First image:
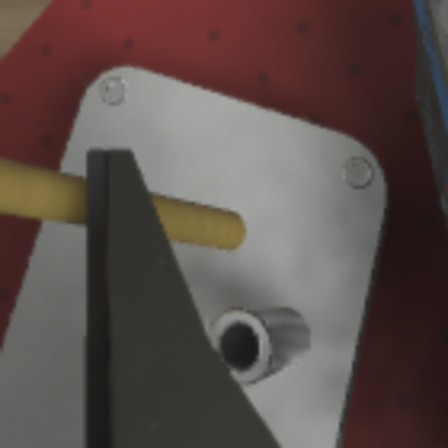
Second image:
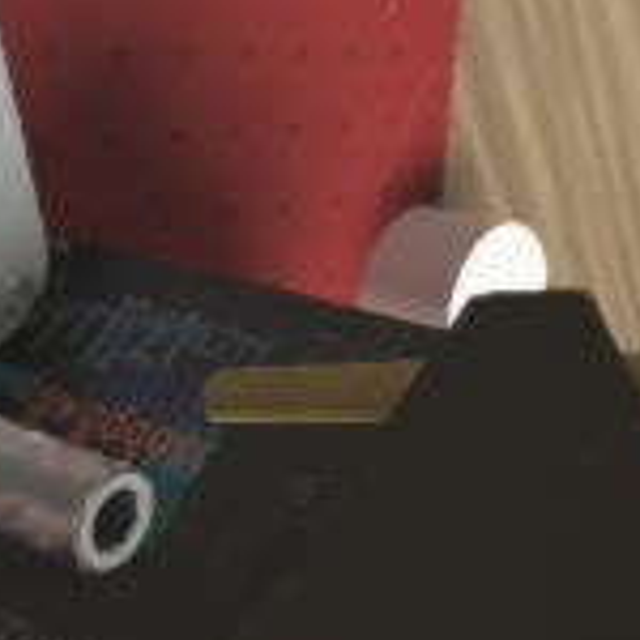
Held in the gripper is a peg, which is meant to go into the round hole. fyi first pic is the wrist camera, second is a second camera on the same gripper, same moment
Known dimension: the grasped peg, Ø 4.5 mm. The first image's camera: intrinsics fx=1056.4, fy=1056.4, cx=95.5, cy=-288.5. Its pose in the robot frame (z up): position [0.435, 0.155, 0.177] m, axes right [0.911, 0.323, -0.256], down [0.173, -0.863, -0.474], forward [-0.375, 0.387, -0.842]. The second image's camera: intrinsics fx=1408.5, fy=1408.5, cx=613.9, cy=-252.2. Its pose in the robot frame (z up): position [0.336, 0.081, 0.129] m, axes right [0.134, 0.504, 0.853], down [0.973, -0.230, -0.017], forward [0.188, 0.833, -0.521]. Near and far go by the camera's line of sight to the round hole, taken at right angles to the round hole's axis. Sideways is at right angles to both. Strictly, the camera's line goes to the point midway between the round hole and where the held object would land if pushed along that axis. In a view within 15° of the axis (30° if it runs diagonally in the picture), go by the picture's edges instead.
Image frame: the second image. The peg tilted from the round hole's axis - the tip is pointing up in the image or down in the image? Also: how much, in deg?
down, 8°

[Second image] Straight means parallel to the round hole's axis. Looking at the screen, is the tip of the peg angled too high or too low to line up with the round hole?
Too low

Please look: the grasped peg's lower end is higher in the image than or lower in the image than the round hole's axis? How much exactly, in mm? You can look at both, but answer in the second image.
higher, 12 mm

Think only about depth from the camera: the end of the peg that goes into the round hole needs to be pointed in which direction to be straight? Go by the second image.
Toward the camera

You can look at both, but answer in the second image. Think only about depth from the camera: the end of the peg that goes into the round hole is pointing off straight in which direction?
Away from the camera

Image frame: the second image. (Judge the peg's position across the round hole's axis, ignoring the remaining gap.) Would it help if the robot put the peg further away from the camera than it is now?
No

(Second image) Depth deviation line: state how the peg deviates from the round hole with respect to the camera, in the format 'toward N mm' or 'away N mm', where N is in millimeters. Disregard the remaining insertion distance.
away 4 mm

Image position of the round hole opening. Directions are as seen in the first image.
[239, 346]

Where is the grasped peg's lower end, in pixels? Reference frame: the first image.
[229, 230]

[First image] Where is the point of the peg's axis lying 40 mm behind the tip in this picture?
[43, 193]

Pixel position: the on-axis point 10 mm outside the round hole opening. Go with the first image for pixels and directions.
[226, 349]

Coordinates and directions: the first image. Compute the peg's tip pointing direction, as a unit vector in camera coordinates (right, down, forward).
[0.54, 0.44, 0.72]

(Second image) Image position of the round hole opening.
[117, 520]

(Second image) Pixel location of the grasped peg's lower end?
[223, 395]

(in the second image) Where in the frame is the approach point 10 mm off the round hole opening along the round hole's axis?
[200, 553]

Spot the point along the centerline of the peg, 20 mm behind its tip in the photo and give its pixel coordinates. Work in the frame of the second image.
[362, 393]

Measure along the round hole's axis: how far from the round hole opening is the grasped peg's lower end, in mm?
2 mm

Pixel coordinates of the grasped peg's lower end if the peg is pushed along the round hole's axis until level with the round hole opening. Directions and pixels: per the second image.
[210, 391]

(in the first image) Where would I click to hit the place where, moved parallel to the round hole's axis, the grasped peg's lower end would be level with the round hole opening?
[231, 231]

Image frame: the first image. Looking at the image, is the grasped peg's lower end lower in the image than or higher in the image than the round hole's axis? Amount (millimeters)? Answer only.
higher, 12 mm

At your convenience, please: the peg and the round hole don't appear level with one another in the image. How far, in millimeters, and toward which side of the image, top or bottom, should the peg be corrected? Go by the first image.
Toward the bottom, 12 mm
